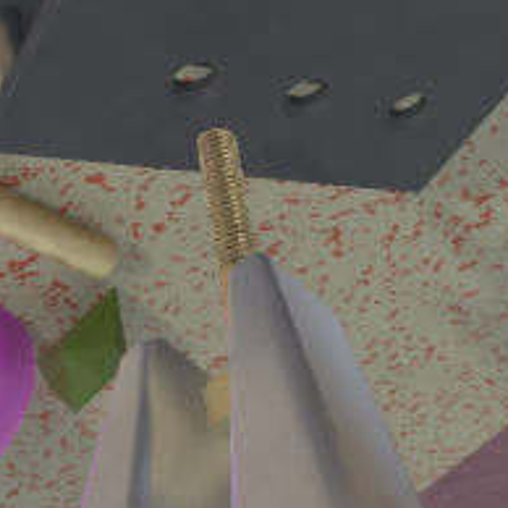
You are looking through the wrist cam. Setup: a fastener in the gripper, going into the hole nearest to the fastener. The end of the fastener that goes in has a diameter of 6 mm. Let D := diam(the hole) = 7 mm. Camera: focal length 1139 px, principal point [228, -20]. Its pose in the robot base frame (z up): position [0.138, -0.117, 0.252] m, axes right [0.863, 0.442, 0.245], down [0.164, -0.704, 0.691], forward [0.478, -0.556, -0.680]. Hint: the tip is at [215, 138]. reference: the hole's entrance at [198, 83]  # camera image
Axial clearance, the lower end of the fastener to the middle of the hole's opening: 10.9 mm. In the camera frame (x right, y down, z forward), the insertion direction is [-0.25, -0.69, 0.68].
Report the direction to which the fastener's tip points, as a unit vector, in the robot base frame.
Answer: [0.04, 0.13, -0.99]
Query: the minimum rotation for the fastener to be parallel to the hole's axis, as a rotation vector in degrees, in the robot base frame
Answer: [-7, 2, 0]
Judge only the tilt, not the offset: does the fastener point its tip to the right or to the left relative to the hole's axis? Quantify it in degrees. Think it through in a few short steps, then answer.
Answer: Tip at [215, 138]
10 mm back along its center line: [226, 197]
If it were straight, that would be at [232, 192]
The difference has a component of 7.4 px to the left
At about 6.94 px/mm, that's 7.4 / 6.94 = 1.1 mm
Its back end leans asin(1.1 / 10) = 6° that way, so its tip points to the right
Final answer: Right, 6°
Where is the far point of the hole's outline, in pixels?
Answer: [202, 96]
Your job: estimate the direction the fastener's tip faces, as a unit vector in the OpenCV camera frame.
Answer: [-0.15, -0.77, 0.62]
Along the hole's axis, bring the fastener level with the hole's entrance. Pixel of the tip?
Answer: [199, 83]
